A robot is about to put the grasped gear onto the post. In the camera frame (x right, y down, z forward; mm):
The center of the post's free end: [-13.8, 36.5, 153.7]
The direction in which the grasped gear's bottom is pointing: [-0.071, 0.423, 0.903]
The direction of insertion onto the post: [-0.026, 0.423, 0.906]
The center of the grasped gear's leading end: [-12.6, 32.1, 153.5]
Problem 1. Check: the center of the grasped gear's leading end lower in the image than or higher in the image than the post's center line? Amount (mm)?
Higher, 4 mm
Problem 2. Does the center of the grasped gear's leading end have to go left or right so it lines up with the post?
Left
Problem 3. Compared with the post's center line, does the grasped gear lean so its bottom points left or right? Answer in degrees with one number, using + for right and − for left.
-3
